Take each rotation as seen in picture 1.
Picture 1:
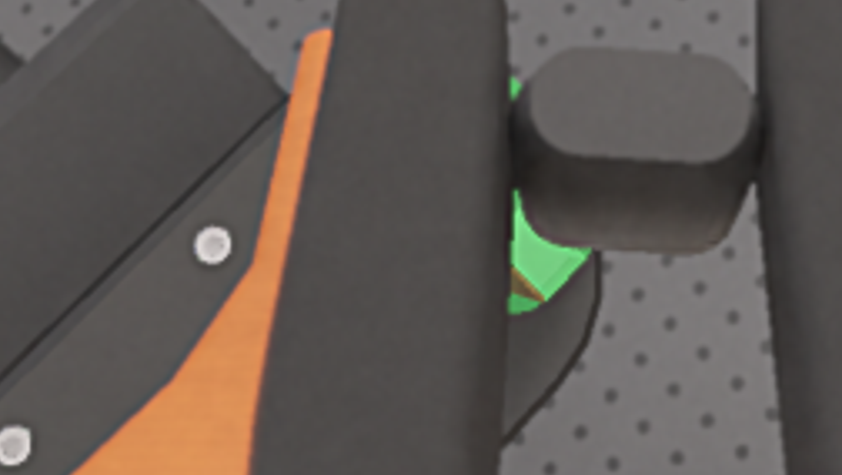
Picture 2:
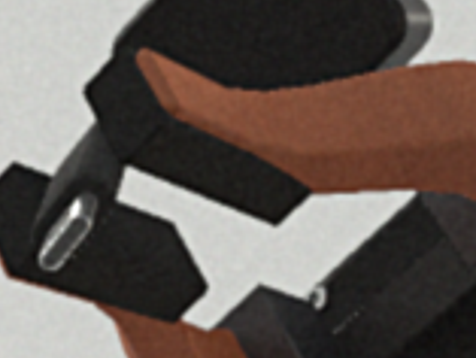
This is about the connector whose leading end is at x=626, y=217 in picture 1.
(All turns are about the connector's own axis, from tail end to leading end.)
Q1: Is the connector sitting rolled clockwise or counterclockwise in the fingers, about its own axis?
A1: clockwise
